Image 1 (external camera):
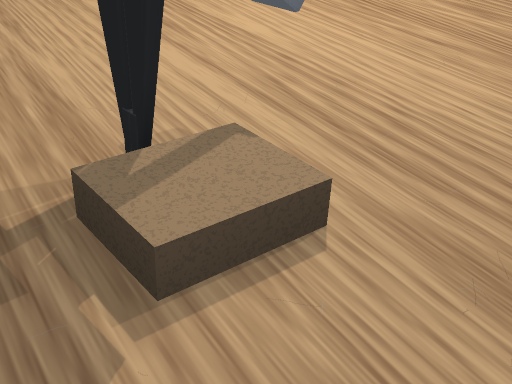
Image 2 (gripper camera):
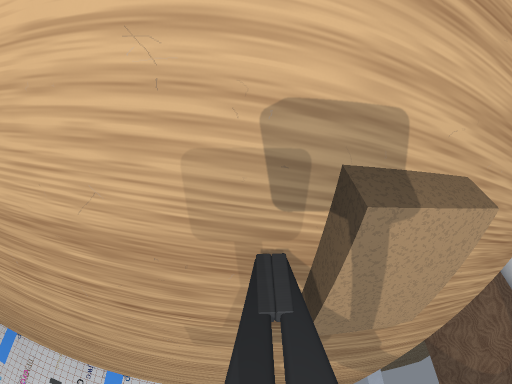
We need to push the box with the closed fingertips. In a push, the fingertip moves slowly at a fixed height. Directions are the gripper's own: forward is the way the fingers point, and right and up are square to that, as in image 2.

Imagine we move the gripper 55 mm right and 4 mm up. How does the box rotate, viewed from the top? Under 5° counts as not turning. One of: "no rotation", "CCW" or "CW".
CW

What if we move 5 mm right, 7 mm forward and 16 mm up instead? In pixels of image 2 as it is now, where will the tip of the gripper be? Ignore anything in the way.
(280, 228)
